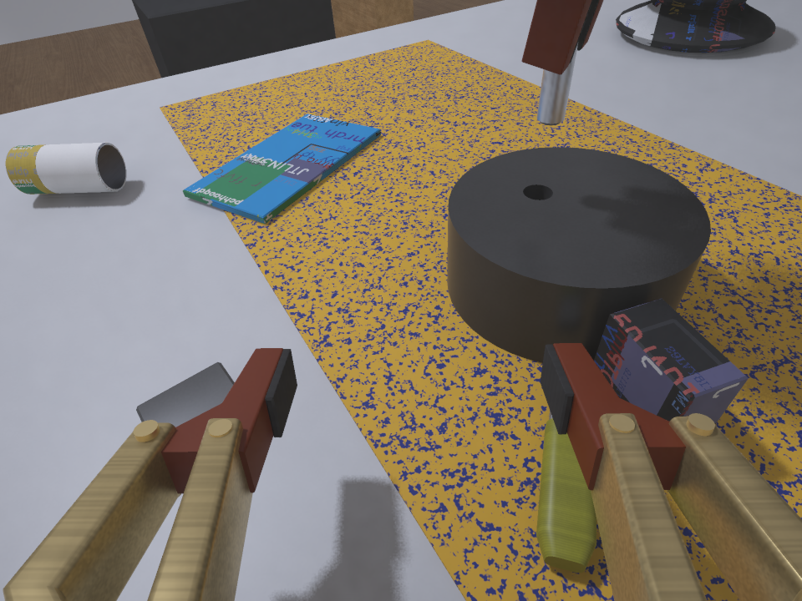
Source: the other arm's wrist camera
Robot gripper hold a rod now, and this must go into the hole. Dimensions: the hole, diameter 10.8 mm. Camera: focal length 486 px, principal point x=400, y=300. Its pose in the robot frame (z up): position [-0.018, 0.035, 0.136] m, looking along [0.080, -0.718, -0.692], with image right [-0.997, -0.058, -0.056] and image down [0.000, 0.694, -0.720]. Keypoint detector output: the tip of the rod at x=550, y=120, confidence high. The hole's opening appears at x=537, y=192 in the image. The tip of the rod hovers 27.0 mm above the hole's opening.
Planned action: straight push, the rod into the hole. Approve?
Yes. It's lined up and straight, so slide it straight in.

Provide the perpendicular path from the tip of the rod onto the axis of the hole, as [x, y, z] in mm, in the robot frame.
[0.4, 0.5, 0.0]

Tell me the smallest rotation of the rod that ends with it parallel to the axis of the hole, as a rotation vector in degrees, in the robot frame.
[0, 0, 0]

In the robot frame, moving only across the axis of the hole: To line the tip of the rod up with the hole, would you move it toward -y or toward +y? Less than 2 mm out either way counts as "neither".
neither

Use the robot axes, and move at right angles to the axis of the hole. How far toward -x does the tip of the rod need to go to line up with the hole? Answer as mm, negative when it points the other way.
-0.4

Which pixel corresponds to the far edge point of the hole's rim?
x=539, y=184

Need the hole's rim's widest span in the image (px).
30 px

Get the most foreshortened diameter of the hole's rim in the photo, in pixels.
15 px

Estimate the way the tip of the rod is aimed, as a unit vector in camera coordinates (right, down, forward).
[0.06, 0.72, 0.69]

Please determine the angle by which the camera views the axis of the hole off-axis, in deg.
59 degrees

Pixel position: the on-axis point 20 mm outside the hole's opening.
x=546, y=141

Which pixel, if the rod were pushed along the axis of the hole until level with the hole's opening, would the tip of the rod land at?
x=538, y=191
